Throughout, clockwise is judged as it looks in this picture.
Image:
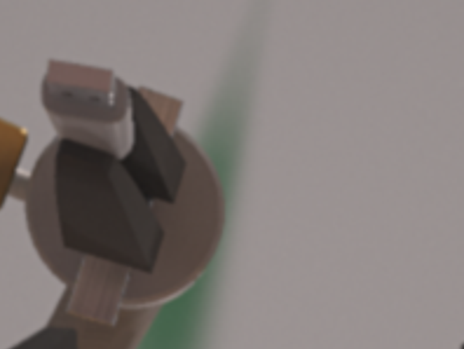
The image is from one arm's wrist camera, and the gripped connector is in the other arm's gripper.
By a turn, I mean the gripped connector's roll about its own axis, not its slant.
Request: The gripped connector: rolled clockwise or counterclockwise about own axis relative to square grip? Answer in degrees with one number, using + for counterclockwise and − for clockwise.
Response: +10
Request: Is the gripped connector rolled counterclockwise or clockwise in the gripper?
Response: Counterclockwise
